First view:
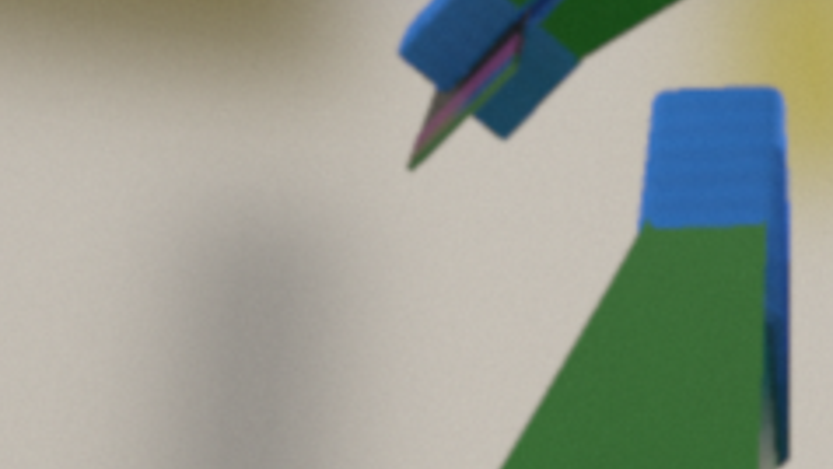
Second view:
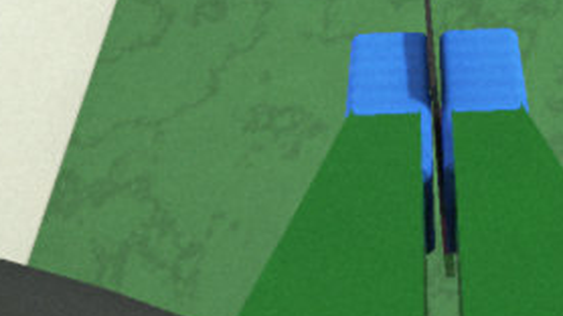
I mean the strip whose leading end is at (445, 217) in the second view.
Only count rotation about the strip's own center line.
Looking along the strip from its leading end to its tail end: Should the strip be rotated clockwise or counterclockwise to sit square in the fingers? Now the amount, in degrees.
counterclockwise, 2 degrees
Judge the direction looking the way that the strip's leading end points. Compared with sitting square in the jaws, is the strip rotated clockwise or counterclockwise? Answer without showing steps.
counterclockwise
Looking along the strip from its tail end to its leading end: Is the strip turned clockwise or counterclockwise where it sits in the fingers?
counterclockwise
